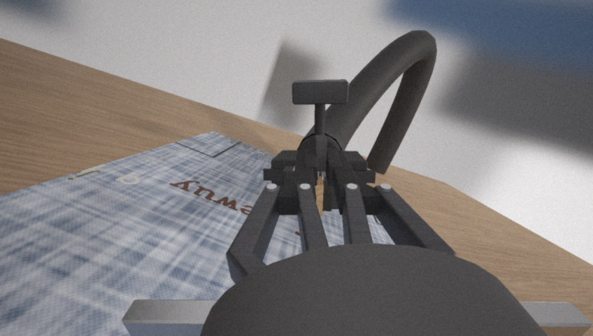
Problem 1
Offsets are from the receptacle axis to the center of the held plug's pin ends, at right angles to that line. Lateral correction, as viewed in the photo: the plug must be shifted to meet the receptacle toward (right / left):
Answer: Left
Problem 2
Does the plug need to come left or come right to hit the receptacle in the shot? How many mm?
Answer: Left, 1.4 mm
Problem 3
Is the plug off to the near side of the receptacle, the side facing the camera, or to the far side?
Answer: far
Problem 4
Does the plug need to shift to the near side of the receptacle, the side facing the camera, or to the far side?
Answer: near
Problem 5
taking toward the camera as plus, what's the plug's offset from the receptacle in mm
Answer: -5.0 mm
